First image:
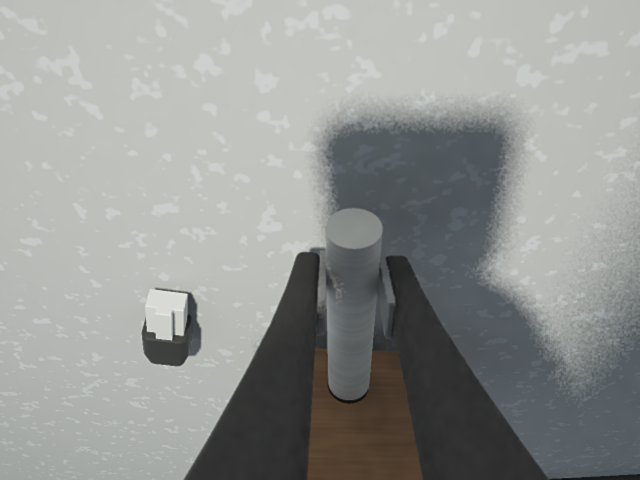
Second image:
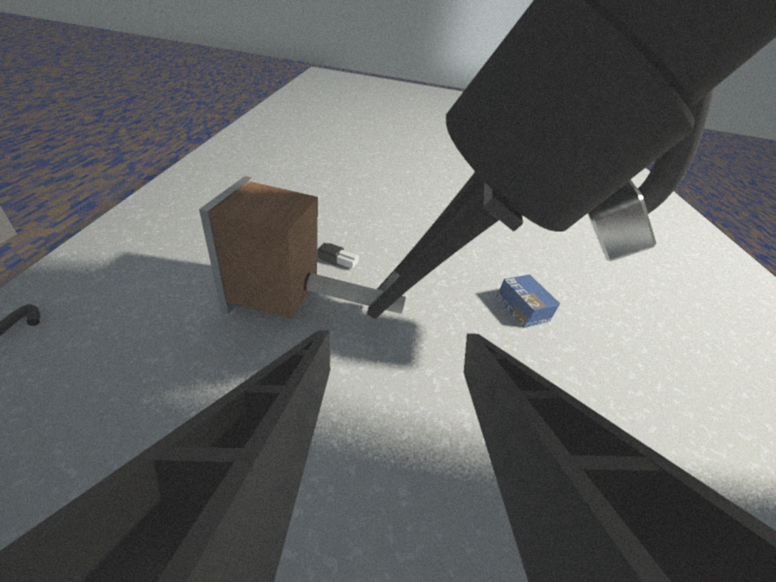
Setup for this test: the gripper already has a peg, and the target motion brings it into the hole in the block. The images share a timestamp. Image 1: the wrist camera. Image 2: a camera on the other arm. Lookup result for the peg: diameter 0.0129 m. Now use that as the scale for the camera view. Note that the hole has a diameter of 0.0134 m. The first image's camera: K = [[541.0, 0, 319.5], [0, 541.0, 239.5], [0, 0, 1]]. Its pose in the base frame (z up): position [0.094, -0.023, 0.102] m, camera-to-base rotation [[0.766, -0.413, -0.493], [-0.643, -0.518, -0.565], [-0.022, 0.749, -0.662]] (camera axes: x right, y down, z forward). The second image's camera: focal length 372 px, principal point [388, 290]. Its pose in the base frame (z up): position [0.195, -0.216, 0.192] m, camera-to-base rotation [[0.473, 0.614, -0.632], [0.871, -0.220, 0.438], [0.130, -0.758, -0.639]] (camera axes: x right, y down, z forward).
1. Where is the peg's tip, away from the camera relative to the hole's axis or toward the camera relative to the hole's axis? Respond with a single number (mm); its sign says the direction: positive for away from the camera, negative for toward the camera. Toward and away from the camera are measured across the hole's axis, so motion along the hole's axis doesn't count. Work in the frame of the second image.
-0.1

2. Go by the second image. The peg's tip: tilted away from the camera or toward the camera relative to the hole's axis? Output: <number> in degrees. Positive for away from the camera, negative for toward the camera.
-3.4

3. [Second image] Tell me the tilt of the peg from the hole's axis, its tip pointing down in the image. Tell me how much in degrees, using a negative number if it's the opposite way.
-0.1
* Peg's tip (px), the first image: [348, 381]
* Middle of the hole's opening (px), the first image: [348, 383]
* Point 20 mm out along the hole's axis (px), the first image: [352, 351]
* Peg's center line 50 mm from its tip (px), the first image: [352, 279]
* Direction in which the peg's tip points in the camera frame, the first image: [0.02, 0.69, 0.72]
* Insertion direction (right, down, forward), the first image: [-0.02, 0.66, 0.75]
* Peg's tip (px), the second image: [310, 281]
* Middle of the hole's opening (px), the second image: [307, 281]
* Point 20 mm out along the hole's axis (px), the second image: [334, 288]
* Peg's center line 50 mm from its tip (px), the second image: [378, 299]
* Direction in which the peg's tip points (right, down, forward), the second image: [-0.97, -0.24, 0.03]
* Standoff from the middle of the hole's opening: 2.2 mm
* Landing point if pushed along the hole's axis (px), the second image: [307, 281]
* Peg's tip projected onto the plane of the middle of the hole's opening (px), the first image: [348, 384]

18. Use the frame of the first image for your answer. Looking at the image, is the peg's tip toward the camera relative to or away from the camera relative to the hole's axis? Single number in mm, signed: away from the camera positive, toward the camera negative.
-0.2

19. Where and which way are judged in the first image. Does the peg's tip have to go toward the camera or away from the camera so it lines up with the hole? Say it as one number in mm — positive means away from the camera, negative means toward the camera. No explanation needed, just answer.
0.2
